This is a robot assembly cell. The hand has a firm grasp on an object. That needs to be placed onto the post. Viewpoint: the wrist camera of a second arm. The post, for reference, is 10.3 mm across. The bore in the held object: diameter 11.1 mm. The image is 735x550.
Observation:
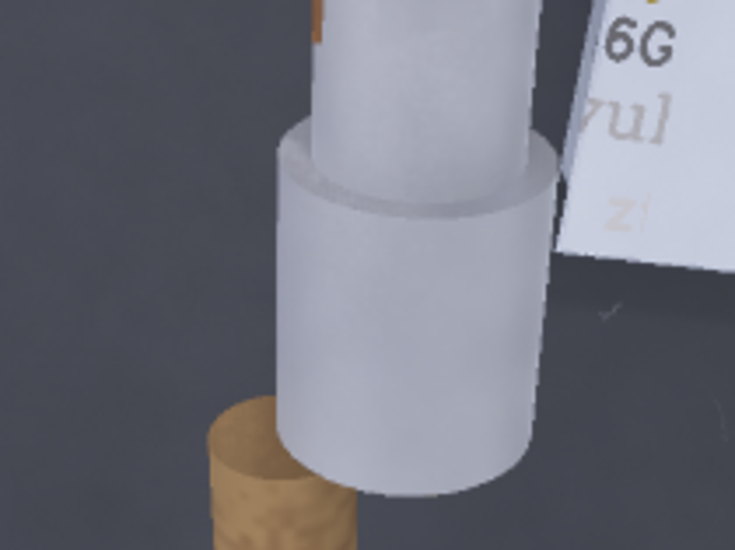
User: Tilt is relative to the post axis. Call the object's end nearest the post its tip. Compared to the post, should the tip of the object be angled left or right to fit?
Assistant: Right.

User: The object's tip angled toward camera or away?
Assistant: toward

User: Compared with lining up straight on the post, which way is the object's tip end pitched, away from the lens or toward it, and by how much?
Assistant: Toward the lens, 2°

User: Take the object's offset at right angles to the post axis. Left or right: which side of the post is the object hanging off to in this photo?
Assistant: right
